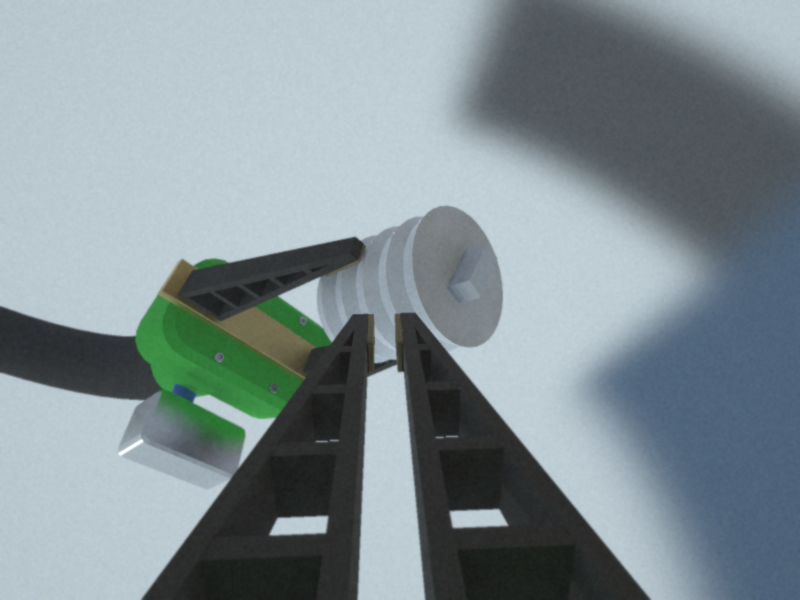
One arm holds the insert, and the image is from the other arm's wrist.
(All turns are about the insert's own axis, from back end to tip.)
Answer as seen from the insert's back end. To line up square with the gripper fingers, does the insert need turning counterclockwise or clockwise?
Clockwise
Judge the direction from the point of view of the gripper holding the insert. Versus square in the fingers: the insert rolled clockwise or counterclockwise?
Counterclockwise
